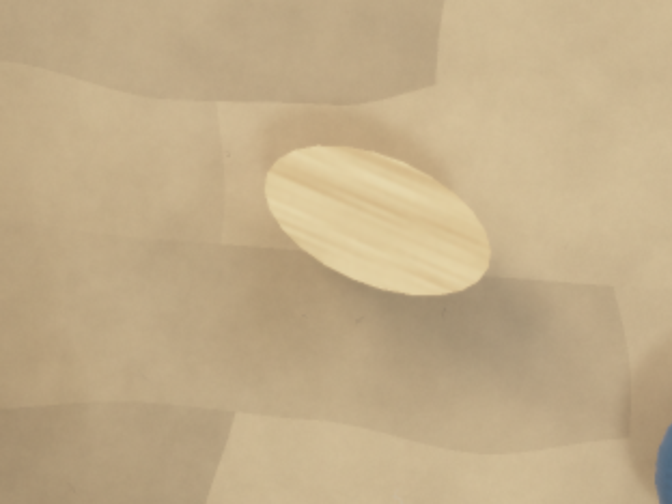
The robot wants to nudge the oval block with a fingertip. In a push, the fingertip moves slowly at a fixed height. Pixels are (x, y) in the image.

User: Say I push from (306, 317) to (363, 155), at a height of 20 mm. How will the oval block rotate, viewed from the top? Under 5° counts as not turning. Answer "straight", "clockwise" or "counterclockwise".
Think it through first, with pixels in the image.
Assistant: In the image, it goes mostly up.
The center of mass is at (375, 220).
The push's line passes left of the center of mass.
Pushing up, left of the center of mass, turns it clockwise.
Answer: clockwise
